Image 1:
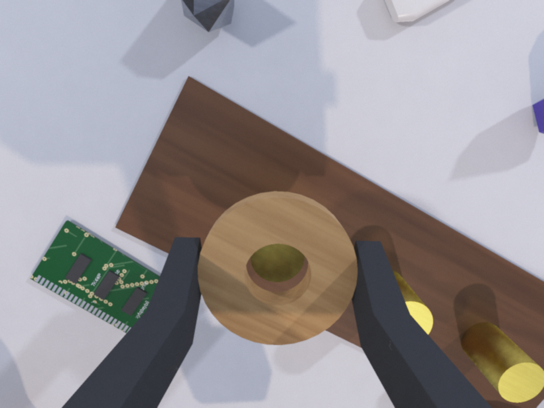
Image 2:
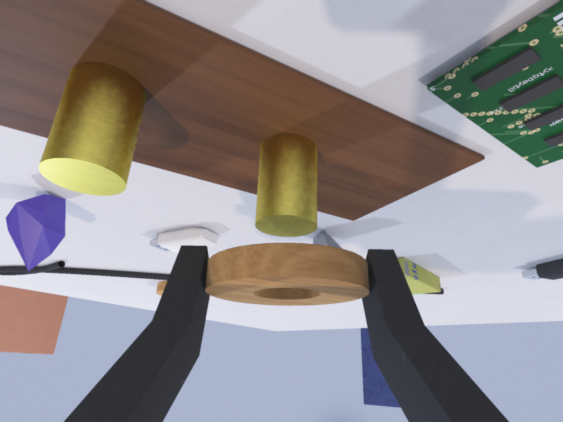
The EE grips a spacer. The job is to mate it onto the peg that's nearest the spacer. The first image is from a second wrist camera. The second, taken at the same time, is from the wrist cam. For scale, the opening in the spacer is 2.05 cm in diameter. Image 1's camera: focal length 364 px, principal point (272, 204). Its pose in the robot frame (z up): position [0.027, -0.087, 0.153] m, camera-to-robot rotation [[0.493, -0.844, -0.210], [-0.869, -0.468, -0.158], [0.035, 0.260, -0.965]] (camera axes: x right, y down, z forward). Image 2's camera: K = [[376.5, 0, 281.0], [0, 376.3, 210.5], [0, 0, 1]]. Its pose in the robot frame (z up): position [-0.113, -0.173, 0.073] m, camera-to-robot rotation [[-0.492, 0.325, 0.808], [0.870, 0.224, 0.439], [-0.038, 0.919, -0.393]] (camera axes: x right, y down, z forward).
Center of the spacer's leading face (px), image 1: (277, 263)
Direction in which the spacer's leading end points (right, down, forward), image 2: [0.01, -0.93, 0.38]
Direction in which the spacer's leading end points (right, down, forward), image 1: [-0.01, -0.24, 0.97]
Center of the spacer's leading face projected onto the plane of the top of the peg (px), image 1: (275, 249)
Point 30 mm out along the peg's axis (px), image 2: (282, 324)
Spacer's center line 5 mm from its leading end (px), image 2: (287, 281)
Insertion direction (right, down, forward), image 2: [0.04, -0.92, 0.39]
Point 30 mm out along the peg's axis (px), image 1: (283, 300)
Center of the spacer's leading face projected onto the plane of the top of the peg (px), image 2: (288, 230)

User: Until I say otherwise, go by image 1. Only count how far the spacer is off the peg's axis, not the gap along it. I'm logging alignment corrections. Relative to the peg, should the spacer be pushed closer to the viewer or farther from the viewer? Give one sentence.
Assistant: It should be pushed farther from the viewer.

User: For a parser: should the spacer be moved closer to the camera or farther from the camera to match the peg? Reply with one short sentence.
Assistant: It should be moved farther from the camera.
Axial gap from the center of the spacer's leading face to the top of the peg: 11.9 mm
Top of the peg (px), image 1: (277, 257)

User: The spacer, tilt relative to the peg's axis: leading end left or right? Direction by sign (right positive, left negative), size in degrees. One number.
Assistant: 1

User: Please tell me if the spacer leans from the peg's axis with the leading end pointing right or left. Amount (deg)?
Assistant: Right, 1°
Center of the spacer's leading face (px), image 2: (287, 265)
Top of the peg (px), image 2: (286, 226)

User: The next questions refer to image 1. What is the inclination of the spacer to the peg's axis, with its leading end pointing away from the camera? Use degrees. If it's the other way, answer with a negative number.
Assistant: 1
